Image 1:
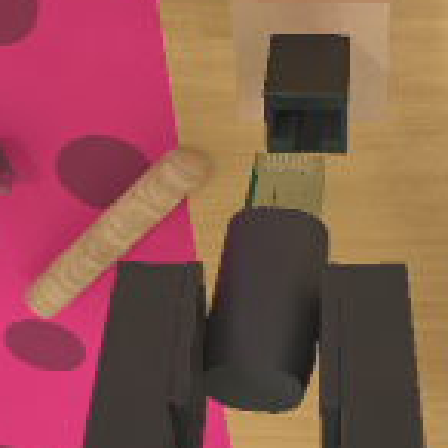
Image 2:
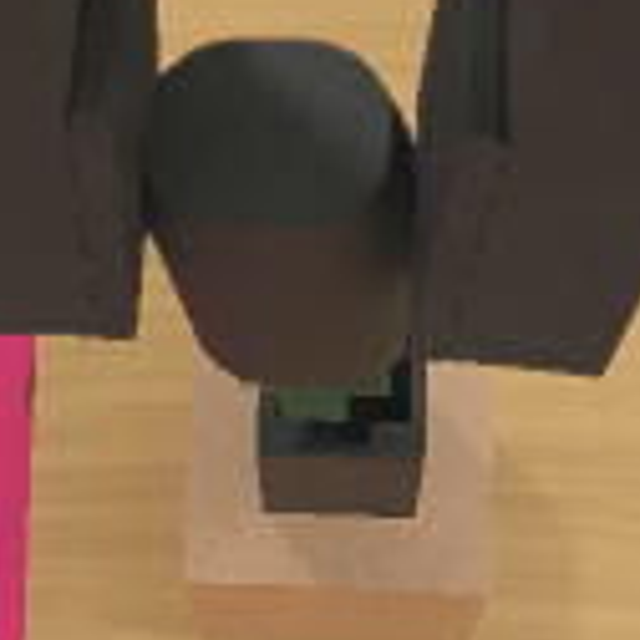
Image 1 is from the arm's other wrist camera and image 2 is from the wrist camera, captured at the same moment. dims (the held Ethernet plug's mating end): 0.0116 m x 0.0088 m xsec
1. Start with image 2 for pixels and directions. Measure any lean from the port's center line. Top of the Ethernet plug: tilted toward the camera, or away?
Toward

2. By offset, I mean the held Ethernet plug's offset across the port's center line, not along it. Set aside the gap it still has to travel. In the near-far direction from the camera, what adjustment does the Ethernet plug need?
Move it farther from the camera.

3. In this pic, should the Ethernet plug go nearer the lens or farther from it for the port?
Farther

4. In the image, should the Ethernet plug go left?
No

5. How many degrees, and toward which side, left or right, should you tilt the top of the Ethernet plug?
3.5 degrees, right
